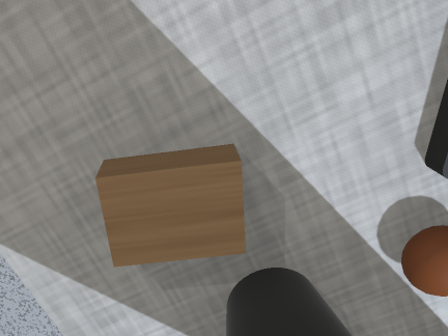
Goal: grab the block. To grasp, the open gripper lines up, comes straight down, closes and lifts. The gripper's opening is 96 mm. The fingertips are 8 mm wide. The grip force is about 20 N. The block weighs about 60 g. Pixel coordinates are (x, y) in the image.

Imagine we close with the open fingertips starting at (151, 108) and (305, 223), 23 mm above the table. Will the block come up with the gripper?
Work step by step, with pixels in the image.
Way in: clear.
The fingers overlap it by 7 mm from their tips.
They meet a corner or a slope.
That's too steep for friction to hold.
Answer: No
